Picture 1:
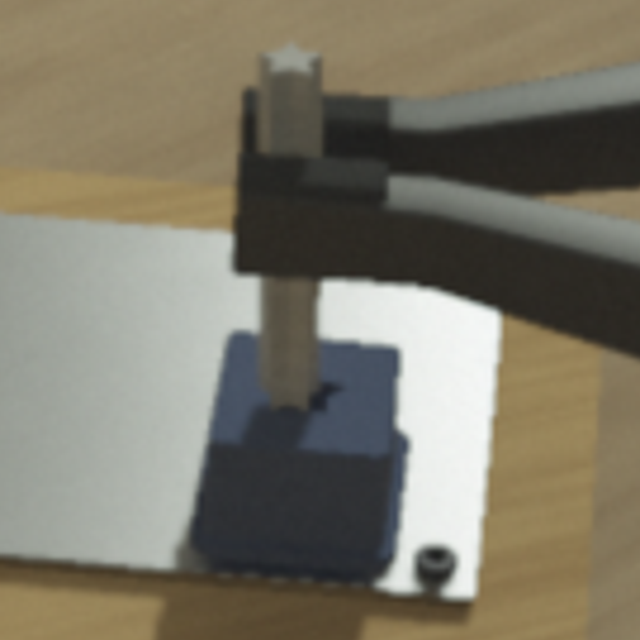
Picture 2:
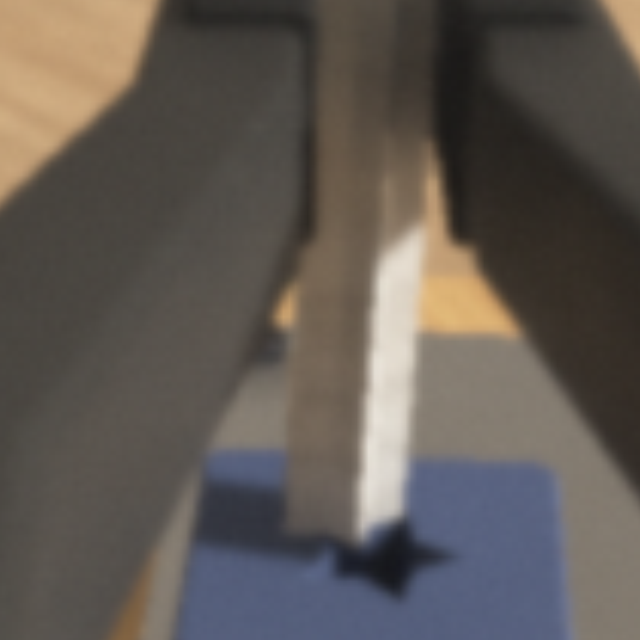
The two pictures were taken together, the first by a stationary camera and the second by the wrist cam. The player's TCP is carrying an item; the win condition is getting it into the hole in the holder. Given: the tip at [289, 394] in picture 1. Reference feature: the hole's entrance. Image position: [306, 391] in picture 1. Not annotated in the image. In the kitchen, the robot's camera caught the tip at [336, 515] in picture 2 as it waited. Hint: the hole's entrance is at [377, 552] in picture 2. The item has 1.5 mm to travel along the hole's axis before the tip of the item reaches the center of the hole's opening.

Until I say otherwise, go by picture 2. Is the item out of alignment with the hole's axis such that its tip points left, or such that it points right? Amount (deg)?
Left, 1.2°

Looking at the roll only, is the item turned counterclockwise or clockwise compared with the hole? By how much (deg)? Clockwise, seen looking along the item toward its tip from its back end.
Counterclockwise, 4.2°

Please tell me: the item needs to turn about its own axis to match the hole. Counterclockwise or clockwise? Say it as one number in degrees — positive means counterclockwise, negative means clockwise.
-4.2

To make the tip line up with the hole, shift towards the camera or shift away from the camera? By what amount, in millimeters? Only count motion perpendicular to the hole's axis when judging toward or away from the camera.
Towards, 2 mm

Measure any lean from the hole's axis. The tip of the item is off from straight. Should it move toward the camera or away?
away

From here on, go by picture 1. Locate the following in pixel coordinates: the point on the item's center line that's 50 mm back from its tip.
[291, 80]

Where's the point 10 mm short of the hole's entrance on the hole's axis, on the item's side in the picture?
[309, 332]

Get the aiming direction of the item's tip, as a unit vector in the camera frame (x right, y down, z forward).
[-0.02, 0.88, 0.47]

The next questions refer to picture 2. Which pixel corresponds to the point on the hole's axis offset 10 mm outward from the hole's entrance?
[384, 426]

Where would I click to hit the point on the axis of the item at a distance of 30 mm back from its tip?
[363, 100]

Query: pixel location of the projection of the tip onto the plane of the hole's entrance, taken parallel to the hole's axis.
[335, 532]

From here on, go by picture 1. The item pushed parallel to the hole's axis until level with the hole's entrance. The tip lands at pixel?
[289, 403]
